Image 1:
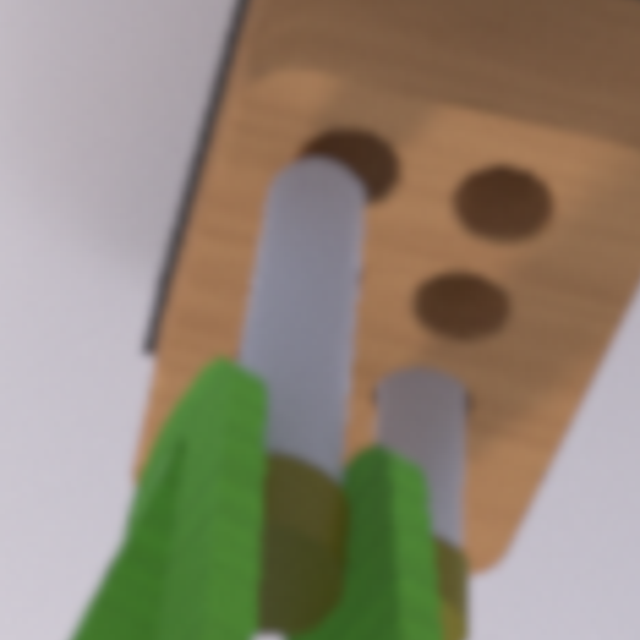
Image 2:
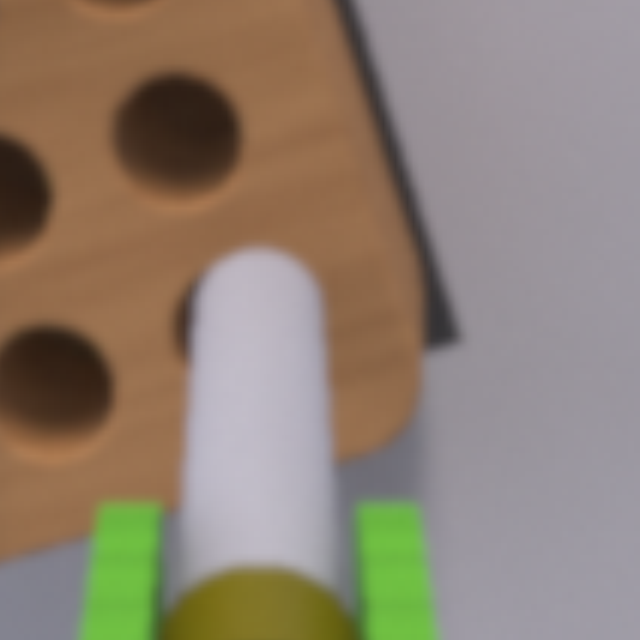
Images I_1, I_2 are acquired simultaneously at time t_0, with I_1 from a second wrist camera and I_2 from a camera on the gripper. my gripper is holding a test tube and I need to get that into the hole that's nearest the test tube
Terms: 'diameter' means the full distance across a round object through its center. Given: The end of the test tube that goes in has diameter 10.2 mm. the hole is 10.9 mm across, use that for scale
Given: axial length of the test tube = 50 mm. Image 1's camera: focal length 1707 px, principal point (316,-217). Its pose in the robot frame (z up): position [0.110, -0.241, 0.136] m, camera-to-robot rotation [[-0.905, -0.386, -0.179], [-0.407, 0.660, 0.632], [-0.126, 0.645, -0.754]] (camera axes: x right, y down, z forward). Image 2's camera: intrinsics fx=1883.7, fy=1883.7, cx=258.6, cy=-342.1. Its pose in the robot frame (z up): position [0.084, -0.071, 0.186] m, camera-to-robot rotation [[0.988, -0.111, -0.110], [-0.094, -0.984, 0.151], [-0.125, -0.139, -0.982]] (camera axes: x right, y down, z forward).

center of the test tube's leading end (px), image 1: (317,195)
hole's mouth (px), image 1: (350,169)
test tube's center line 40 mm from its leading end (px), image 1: (278,485)
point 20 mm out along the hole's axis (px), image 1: (333,320)
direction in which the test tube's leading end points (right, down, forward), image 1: [0.08, -0.38, 0.92]
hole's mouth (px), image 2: (240,334)
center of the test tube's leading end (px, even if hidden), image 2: (259,303)
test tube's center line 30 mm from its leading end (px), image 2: (259,528)
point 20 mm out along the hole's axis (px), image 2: (215,434)
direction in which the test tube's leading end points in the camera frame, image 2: [0.00, -0.15, 0.99]
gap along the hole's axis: 2.2 mm
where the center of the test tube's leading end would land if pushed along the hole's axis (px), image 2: (261,294)
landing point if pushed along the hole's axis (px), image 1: (319,180)

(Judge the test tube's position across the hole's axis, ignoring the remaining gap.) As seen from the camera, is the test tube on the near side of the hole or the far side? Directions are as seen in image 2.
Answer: near

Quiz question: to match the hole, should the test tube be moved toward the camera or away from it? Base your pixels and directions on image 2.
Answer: Away from it

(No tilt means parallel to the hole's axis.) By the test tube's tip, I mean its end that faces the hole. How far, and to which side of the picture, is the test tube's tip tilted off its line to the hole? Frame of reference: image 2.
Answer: 6° to the left

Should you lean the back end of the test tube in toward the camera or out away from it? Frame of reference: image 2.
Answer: toward

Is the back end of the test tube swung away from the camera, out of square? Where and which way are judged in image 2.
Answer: Yes
